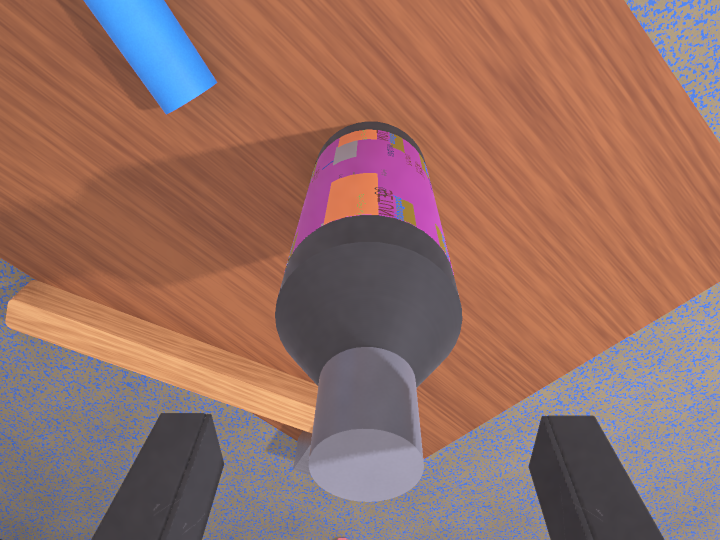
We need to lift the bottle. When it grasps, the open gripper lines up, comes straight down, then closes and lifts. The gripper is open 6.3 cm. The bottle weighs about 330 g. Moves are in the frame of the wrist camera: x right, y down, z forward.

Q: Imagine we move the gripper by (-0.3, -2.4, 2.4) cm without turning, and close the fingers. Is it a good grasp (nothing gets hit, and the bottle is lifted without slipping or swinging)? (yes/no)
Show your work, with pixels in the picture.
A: Open fingertips: (234, 310) and (488, 310)
Their height above the table: 16.3 cm
Way in: clear.
Between the pads: nothing. They close 0.9 cm to the side of it.
Answer: no
